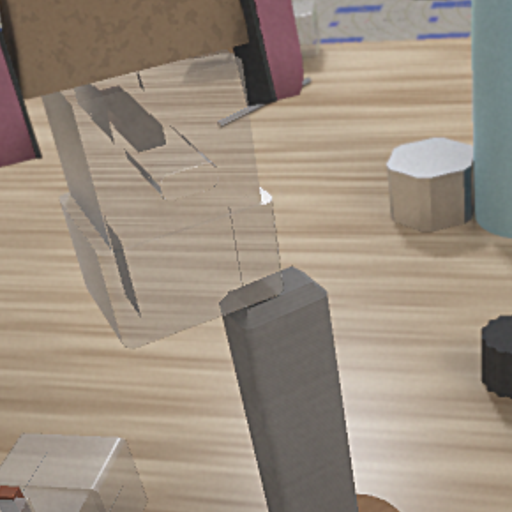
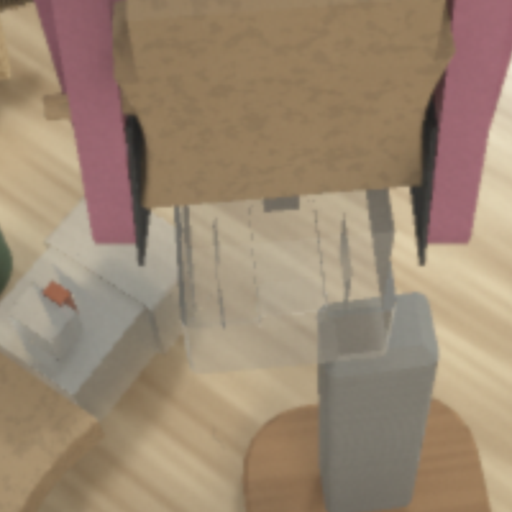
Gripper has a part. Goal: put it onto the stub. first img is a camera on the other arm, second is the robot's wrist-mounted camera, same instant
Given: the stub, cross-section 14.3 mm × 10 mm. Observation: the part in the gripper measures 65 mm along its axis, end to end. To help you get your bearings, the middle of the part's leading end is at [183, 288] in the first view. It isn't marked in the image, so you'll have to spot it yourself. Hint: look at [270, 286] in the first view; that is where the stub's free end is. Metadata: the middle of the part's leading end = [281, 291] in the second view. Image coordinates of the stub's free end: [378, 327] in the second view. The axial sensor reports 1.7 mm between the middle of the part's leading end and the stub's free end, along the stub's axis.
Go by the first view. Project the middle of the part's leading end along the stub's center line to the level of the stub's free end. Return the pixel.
[186, 298]
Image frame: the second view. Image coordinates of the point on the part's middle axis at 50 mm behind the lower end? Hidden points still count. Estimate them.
[281, 68]
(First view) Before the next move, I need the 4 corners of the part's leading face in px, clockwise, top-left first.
[83, 285], [230, 235], [287, 292], [127, 352]
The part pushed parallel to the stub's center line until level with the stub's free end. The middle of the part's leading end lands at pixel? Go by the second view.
[282, 297]
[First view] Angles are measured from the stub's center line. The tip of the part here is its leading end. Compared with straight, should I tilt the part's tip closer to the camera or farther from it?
Closer to the camera.
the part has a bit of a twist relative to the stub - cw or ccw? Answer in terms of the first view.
cw
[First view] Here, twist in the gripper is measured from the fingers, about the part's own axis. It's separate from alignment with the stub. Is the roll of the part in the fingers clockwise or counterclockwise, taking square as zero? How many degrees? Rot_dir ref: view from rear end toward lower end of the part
Counterclockwise, 5 degrees
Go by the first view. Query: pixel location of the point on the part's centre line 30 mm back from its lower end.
[139, 87]
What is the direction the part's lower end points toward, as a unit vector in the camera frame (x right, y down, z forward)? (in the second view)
[0.00, 0.50, 0.87]
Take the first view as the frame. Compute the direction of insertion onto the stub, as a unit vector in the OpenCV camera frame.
[0.11, 0.78, 0.62]
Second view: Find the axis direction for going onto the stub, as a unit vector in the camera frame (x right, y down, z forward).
[0.03, 0.53, 0.85]
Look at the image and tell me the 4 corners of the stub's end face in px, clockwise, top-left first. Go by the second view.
[330, 309], [416, 297], [426, 346], [338, 357]
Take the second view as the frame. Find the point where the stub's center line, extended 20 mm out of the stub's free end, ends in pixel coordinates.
[384, 252]
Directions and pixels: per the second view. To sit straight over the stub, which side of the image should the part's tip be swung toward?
Right
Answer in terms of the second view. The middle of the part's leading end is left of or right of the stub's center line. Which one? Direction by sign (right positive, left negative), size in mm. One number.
-12
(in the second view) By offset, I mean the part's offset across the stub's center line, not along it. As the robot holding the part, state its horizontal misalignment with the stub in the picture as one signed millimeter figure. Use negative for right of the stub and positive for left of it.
+12 mm
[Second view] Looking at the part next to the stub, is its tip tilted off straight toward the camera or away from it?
Its tip is tilted off away from the camera.
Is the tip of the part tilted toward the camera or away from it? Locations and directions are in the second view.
away
